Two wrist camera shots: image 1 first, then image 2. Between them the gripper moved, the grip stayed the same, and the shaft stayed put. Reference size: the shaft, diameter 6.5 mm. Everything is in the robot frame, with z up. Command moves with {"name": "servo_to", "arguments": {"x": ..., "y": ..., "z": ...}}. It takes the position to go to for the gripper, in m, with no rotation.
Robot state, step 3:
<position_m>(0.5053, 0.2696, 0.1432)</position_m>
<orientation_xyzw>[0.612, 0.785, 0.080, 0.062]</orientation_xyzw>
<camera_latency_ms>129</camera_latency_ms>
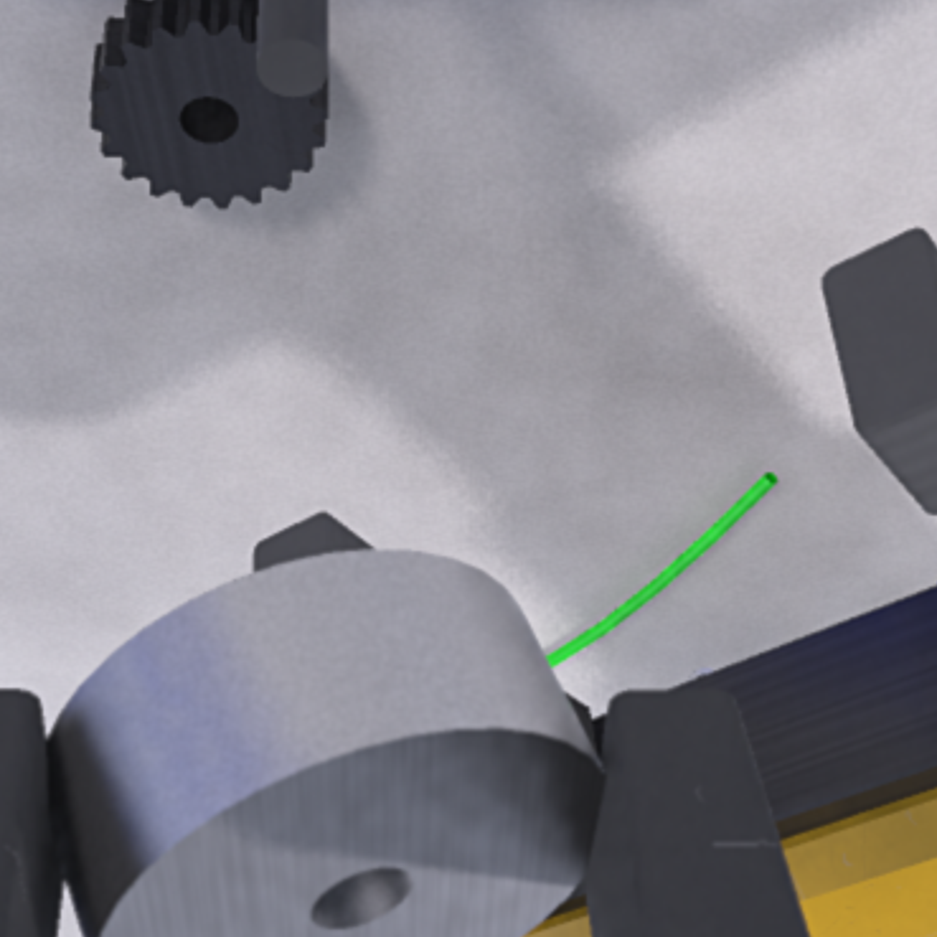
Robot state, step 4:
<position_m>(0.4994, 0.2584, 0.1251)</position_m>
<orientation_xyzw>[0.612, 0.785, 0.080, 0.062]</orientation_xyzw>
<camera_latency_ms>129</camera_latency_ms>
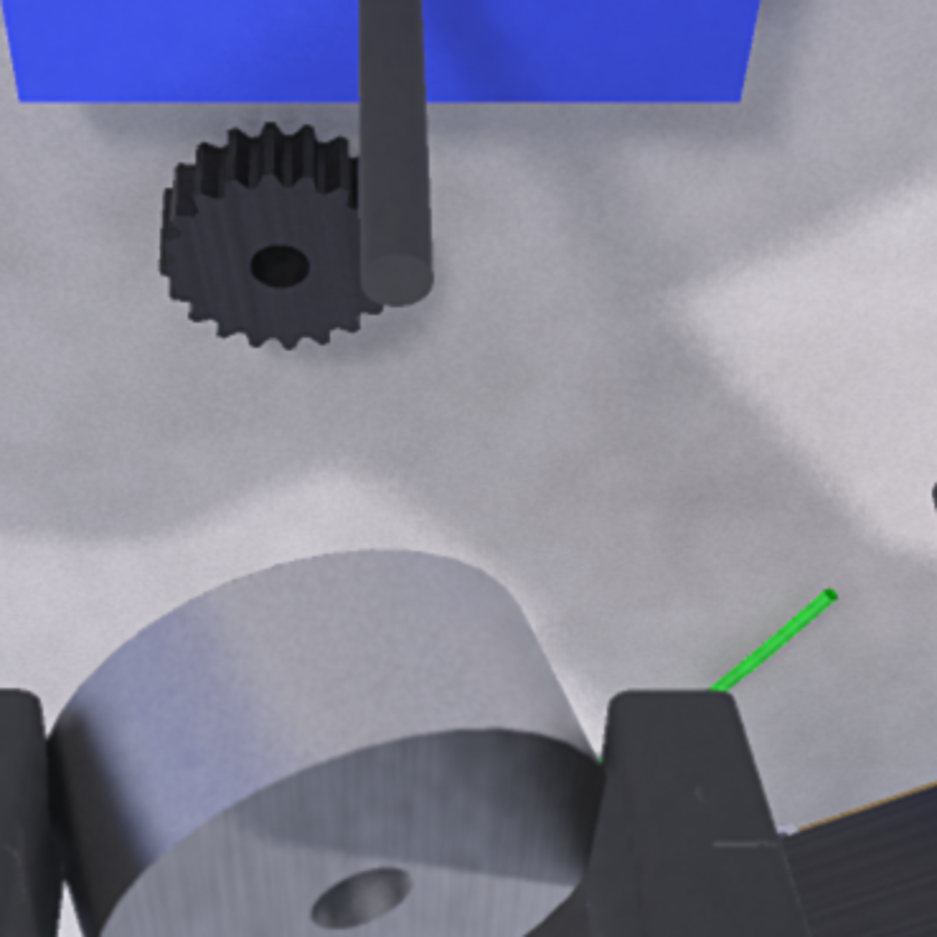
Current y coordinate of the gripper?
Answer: 0.2584
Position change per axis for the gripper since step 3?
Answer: (-0.0059, -0.0112, -0.0181)
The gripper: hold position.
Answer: {"name": "servo_to", "arguments": {"x": 0.4994, "y": 0.2584, "z": 0.1251}}
